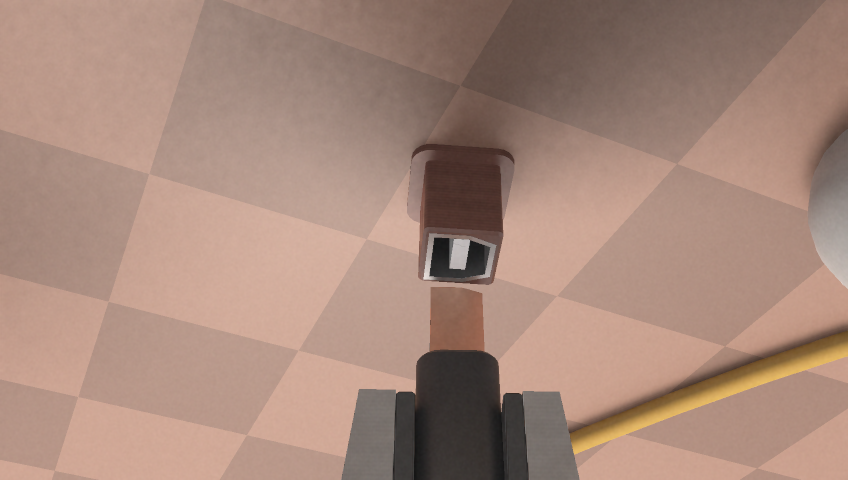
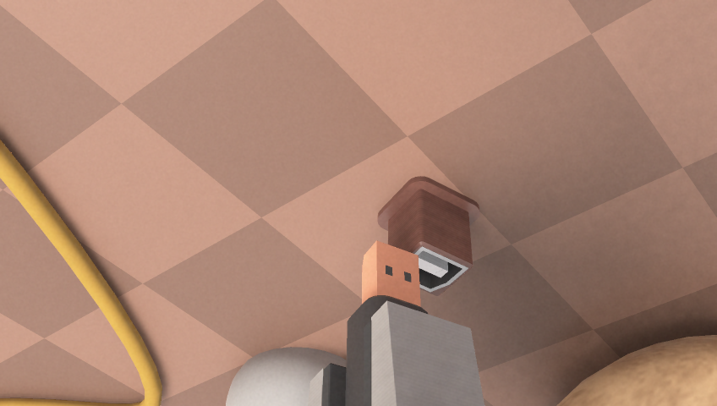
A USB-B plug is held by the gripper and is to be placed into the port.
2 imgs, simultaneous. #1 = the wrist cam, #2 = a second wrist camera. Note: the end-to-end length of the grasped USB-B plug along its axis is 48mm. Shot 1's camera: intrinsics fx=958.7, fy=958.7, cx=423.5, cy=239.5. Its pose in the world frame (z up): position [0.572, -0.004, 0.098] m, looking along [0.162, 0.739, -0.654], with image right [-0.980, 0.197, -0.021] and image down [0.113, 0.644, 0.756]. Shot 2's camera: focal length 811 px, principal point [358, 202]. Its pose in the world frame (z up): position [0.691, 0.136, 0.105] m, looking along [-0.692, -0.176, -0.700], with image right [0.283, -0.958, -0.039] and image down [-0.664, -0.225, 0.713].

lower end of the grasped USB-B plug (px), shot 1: [455, 304]
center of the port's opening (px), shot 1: [459, 258]
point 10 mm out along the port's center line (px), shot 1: [459, 317]
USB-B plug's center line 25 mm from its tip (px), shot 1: [458, 458]
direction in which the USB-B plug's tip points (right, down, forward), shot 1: [0.01, -0.73, 0.68]
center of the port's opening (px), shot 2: [429, 271]
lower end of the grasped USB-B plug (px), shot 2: [386, 258]
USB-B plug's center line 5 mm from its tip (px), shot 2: [387, 282]
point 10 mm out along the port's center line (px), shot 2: [431, 317]
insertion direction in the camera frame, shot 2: [0.04, -0.71, 0.70]
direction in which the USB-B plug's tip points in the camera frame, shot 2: [0.01, -0.73, 0.68]
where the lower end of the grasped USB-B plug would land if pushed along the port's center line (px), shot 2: [386, 253]
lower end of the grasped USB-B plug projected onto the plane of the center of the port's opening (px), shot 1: [455, 297]
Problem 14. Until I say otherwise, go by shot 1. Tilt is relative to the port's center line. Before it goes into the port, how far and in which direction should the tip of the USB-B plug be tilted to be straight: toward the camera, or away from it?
2.1° toward the camera
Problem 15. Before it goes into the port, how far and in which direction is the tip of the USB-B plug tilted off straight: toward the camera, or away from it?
2.1° away from the camera
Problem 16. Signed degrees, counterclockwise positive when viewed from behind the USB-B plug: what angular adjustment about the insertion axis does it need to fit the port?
-4.1
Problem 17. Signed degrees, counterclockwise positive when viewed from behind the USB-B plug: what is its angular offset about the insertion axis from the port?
+4.1
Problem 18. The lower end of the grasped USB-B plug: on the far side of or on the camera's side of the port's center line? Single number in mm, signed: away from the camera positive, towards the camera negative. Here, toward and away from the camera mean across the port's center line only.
8.7
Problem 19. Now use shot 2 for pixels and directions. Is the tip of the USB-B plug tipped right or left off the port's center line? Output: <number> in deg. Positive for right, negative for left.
-1.5
